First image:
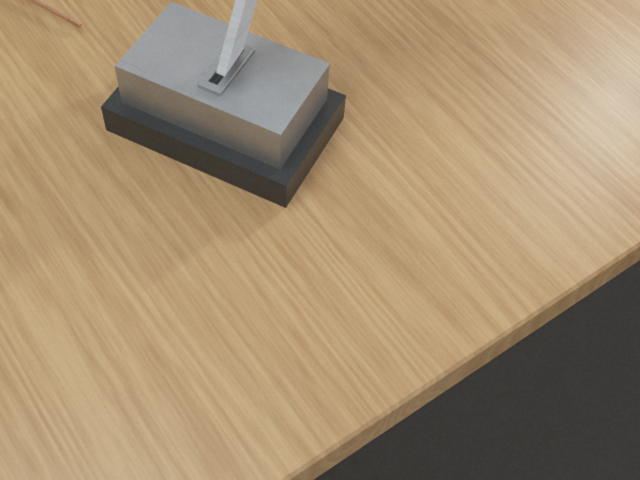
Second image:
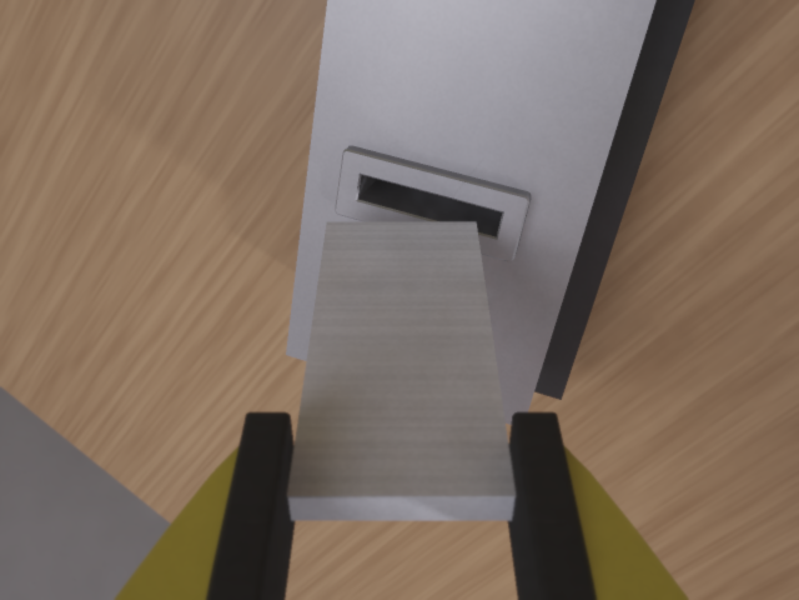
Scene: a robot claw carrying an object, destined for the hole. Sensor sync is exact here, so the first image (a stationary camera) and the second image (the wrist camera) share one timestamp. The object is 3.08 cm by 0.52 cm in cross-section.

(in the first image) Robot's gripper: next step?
Swing the object's rear end 15 degrees left and 11 degrees toward the camera, pivoting on its tip. Twist it 9 degrees clockwise, as seen from its rear end. Move the object 1.8 mm left and 4.8 mm away from the camera. Then push it straight in.
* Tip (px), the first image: [229, 61]
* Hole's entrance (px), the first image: [226, 65]
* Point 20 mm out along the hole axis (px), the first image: [225, 39]
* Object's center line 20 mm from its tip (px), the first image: [237, 31]
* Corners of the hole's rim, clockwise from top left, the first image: [235, 46], [244, 49], [217, 84], [208, 80]
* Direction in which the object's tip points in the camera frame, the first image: [-0.29, 0.69, 0.66]
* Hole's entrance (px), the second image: [427, 206]
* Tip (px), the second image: [401, 231]
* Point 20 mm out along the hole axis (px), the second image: [402, 240]
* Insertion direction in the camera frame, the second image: [0.27, -0.43, 0.86]
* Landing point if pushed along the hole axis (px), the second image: [410, 219]
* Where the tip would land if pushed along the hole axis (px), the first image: [230, 71]
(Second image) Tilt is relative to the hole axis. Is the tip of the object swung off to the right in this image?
No.
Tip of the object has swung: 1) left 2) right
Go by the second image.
1
